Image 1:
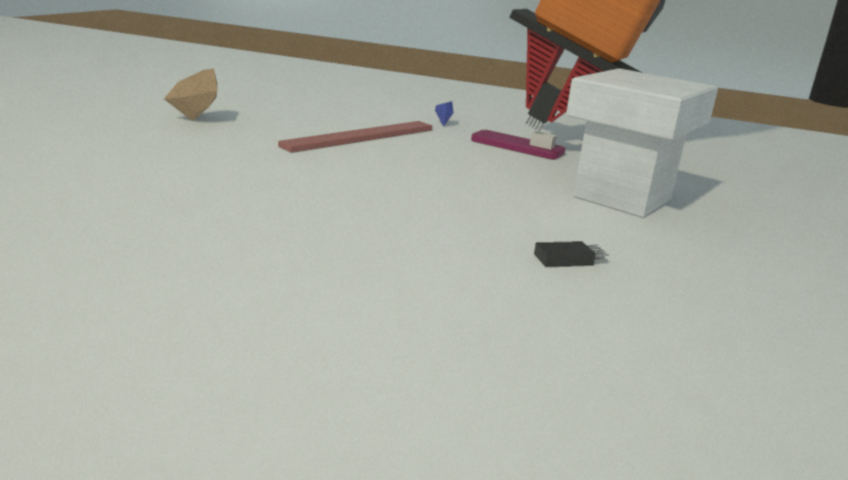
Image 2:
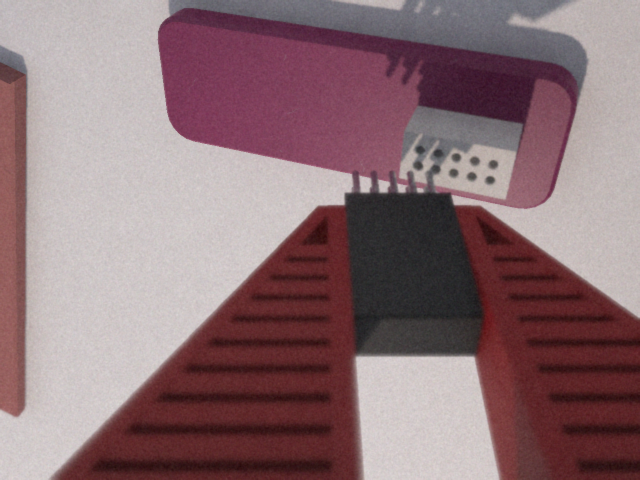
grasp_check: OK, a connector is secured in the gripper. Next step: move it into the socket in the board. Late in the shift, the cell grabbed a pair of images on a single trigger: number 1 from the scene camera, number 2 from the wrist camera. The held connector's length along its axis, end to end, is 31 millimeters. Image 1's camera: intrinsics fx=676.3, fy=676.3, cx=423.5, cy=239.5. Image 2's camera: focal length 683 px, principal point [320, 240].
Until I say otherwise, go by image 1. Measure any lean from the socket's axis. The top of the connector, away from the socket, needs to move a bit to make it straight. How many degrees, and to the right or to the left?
18.7° to the left
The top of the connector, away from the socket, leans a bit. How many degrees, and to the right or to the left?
18.7° to the right
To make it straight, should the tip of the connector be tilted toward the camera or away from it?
The tip should be tilted 5.9° toward the camera.
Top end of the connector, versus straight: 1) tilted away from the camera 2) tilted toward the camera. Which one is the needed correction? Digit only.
1
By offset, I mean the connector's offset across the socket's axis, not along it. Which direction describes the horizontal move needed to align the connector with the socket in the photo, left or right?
Right
